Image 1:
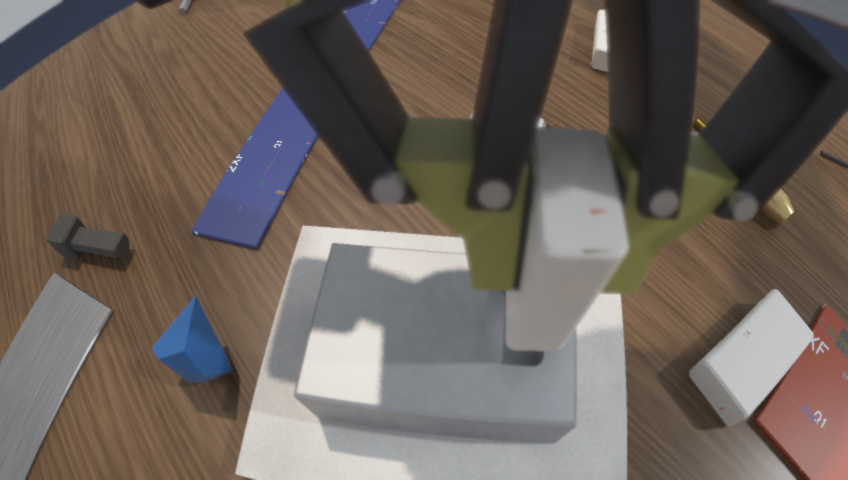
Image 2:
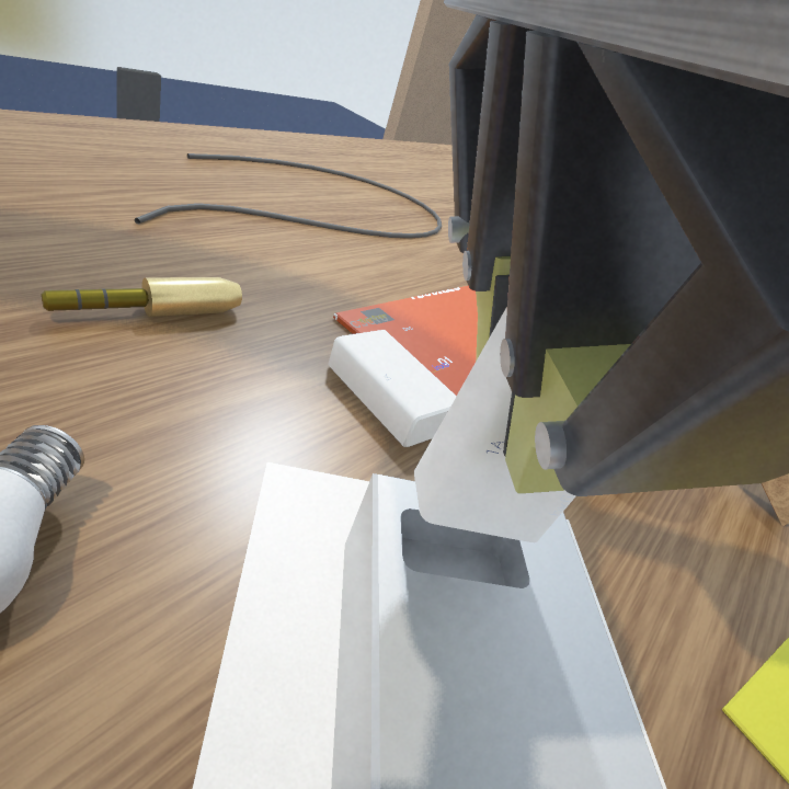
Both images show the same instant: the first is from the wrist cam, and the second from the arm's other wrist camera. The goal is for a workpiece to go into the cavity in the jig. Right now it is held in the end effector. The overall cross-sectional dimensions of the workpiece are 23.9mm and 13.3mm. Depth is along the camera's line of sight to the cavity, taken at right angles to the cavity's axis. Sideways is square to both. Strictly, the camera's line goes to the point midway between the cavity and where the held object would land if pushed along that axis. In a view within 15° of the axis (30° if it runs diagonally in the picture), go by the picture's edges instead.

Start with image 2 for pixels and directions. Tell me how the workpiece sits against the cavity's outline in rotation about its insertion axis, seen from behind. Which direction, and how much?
Counterclockwise, 3 degrees
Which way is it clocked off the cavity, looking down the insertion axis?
Counterclockwise
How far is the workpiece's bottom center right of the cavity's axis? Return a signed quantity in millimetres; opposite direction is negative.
-2.2
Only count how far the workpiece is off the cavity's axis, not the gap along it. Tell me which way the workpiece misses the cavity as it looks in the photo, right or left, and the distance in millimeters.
Left, 2.2 millimeters
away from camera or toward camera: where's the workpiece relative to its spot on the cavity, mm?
away from camera, 2.5 mm
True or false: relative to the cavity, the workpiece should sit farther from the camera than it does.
False
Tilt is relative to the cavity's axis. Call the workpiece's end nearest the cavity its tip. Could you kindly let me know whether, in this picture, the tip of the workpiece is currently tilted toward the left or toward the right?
The tip is tilted toward the left.
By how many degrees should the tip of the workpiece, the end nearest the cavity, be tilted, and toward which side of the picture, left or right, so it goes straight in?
3° to the right
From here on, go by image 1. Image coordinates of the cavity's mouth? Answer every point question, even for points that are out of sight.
(515, 317)
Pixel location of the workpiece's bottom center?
(533, 302)
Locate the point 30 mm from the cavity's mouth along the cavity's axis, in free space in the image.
(534, 251)
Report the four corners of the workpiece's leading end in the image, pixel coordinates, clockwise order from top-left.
(508, 258), (555, 260), (560, 348), (508, 347)
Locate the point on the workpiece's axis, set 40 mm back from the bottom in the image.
(570, 204)
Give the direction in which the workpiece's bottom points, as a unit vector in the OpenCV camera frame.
[0.06, 0.50, 0.87]
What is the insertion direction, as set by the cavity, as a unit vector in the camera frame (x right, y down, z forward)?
[0.05, 0.56, 0.83]
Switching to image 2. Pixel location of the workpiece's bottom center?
(474, 506)
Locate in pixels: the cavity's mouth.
(464, 547)
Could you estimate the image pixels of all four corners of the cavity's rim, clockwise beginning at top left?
(400, 506), (516, 527), (532, 590), (403, 569)
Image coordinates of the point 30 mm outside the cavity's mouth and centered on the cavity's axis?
(534, 431)
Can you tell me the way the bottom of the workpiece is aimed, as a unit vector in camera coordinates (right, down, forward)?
[-0.36, 0.75, 0.55]
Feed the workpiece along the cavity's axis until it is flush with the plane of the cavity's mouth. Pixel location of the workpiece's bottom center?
(459, 532)
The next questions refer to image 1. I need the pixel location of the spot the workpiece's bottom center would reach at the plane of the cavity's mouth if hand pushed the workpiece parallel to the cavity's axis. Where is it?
(529, 316)
